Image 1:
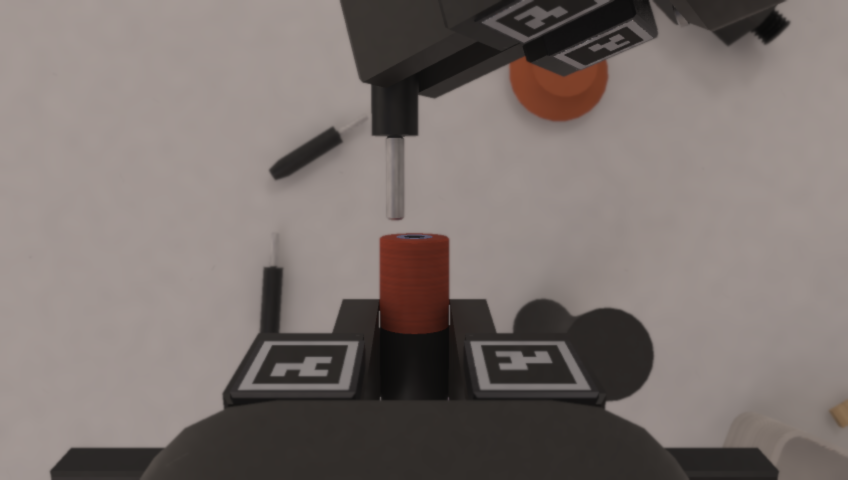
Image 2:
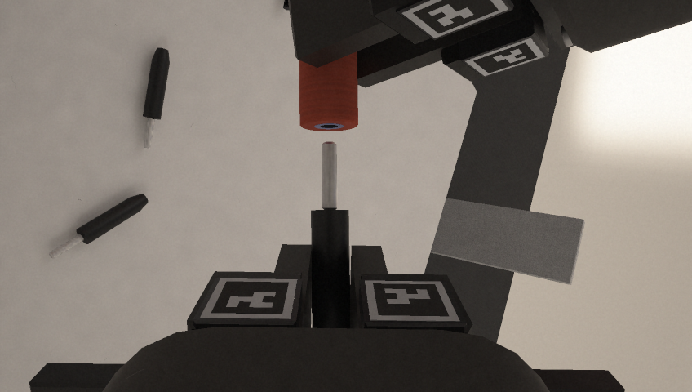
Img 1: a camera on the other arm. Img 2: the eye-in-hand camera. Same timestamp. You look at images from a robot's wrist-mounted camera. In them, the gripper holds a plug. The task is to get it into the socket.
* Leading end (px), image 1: (395, 219)
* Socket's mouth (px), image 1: (414, 236)
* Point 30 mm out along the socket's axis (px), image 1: (414, 92)
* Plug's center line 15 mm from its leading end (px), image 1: (395, 149)
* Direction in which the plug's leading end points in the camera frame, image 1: [0.00, 0.99, 0.12]
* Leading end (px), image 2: (329, 142)
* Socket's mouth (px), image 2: (329, 126)
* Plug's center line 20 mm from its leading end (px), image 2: (330, 217)
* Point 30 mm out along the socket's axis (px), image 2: (330, 243)
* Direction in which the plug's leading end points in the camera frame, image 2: [-0.01, -1.00, 0.06]
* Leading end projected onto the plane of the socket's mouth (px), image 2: (329, 129)
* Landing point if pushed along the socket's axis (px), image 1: (395, 235)
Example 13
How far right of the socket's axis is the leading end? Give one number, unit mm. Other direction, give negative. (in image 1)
-4
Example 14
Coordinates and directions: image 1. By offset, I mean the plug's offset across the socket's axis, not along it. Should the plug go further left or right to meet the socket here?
right
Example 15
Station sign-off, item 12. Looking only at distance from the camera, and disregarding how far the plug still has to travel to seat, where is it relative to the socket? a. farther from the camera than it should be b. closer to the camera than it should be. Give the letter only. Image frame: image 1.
a
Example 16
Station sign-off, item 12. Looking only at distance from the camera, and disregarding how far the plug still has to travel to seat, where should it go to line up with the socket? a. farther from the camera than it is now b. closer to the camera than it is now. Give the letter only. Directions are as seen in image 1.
b
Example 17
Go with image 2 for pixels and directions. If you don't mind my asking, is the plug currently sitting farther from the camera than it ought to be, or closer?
farther
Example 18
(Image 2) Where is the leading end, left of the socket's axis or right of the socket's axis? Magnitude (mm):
0 mm
